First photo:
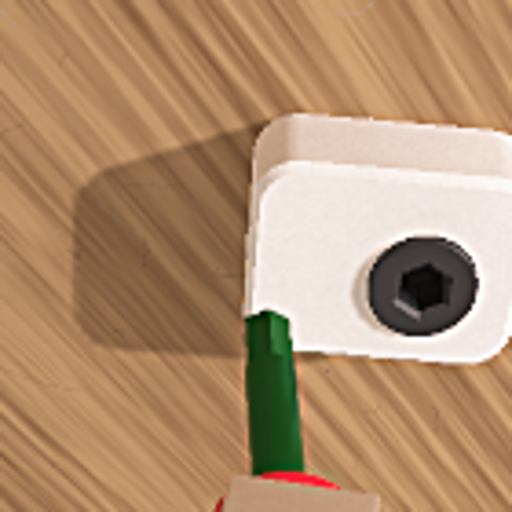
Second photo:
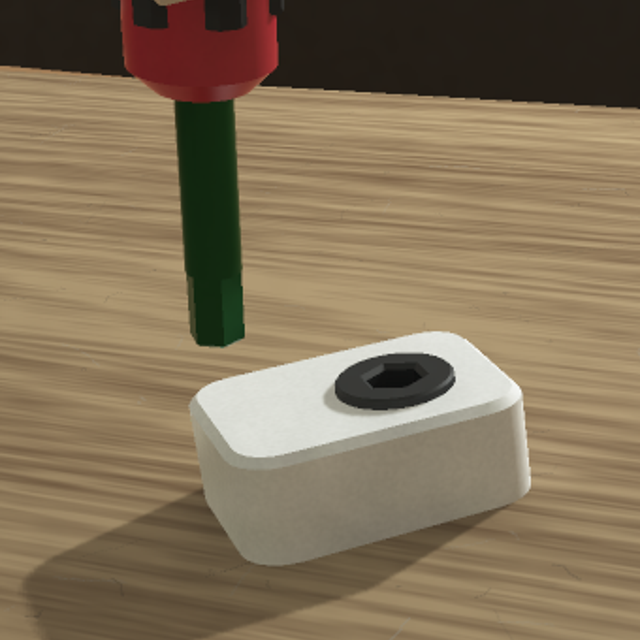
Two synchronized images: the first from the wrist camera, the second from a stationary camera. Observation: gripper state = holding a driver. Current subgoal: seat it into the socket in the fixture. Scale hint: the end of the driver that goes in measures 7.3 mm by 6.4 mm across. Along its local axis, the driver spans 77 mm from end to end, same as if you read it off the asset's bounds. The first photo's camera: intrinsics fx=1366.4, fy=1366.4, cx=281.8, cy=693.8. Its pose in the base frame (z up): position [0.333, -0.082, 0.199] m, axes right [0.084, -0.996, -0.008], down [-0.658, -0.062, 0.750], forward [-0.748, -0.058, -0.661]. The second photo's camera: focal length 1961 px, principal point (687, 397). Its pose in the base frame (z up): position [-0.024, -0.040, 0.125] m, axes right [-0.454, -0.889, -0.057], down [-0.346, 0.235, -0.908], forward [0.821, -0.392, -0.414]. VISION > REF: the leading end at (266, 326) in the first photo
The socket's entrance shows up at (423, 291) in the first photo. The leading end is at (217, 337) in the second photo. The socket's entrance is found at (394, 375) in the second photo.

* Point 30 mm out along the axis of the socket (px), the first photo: (436, 413)
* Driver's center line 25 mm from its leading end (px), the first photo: (276, 450)
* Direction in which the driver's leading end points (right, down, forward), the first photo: [-0.06, -0.82, 0.57]
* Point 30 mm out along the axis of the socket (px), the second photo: (367, 169)
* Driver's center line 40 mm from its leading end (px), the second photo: (201, 46)
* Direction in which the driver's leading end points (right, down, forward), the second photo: [-0.06, 0.88, 0.47]
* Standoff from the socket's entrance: 12 mm
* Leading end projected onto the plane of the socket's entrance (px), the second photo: (231, 416)
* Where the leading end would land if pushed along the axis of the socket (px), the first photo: (267, 282)

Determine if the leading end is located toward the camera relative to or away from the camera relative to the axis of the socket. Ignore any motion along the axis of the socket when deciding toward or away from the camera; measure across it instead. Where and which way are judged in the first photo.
Toward

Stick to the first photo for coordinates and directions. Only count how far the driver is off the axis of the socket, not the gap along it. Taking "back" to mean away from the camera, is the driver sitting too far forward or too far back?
too far forward

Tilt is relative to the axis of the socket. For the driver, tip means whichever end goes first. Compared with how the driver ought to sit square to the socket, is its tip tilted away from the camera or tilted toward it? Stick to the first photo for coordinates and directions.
Toward it

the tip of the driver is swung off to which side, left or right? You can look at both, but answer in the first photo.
left

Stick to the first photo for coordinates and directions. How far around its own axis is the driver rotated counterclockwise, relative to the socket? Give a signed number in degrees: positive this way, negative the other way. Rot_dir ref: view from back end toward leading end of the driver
-1

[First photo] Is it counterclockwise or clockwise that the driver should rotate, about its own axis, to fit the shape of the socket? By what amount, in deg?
Counterclockwise, 1°

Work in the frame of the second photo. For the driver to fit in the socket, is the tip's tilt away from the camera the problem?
Yes

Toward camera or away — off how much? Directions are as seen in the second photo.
6 mm toward the camera.
